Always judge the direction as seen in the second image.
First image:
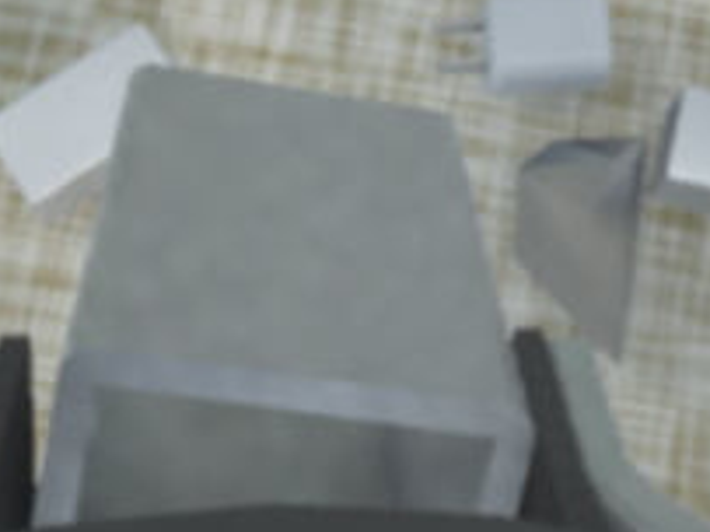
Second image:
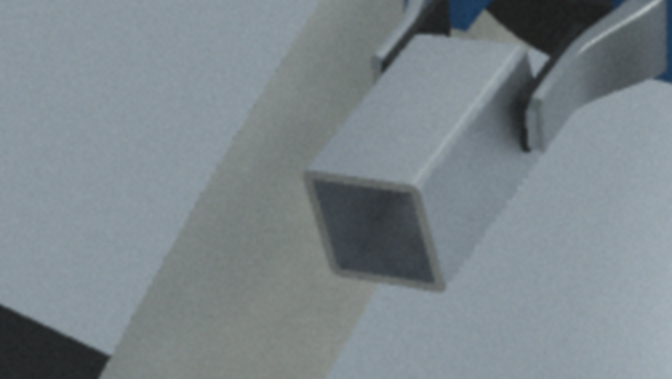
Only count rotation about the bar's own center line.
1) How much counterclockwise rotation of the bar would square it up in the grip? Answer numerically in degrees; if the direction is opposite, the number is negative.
-10

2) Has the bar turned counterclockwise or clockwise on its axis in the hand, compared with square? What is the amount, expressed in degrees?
counterclockwise, 10°
